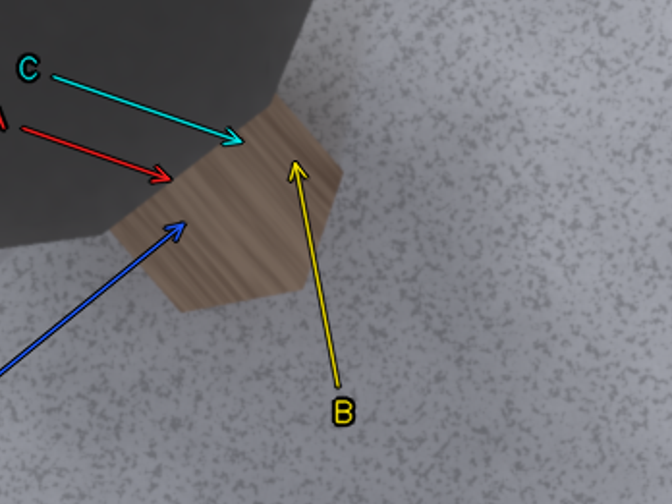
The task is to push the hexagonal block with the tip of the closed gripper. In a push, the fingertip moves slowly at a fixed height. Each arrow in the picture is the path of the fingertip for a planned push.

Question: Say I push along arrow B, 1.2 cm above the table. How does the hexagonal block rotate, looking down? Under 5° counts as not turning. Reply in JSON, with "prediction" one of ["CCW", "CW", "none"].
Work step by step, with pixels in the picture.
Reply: The push goes from [338, 386] to [295, 163].
In the picture, it goes mostly up.
The center of mass is at [222, 196].
The push's line passes right of the center of mass.
Pushing up, right of the center of mass, turns it counterclockwise.
Answer: {"prediction": "CCW"}
